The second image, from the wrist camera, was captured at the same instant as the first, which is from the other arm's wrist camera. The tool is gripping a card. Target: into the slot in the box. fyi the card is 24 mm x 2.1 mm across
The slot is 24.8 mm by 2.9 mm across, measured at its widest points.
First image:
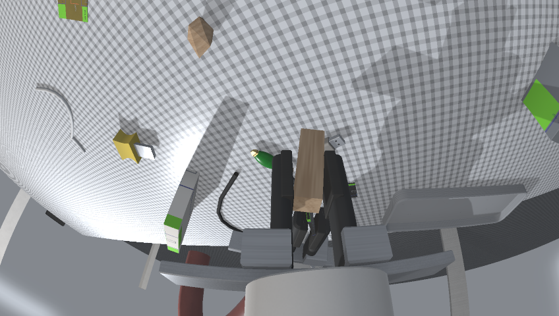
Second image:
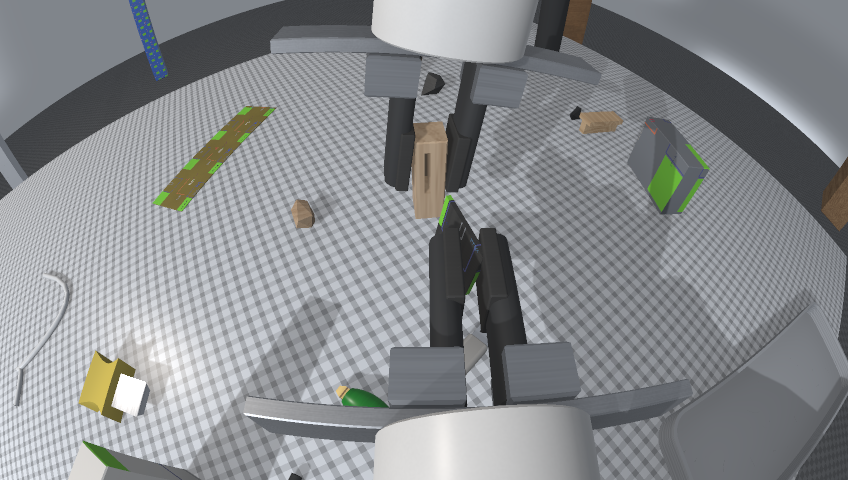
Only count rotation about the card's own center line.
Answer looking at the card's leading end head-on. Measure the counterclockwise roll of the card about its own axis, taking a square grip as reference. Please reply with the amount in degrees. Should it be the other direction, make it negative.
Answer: +11

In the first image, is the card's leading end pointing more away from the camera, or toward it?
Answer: toward

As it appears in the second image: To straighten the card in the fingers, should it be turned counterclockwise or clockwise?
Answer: counterclockwise
